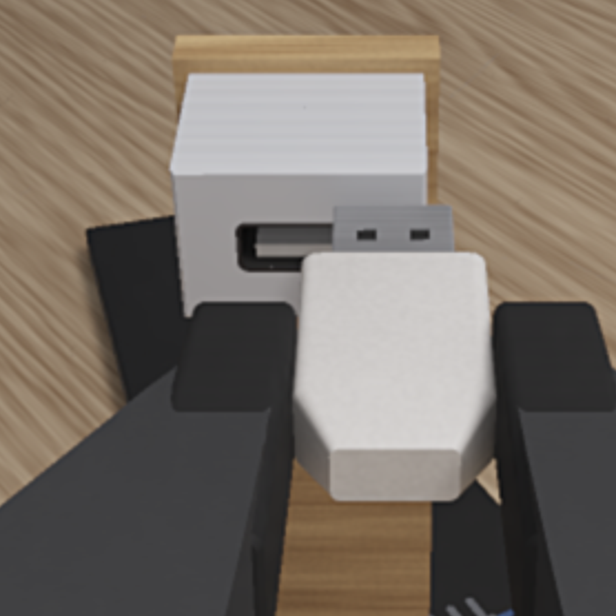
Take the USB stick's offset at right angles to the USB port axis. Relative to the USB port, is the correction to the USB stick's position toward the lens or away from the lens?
Away from the lens
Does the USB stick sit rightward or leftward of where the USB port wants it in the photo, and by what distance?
Rightward, 9.4 mm
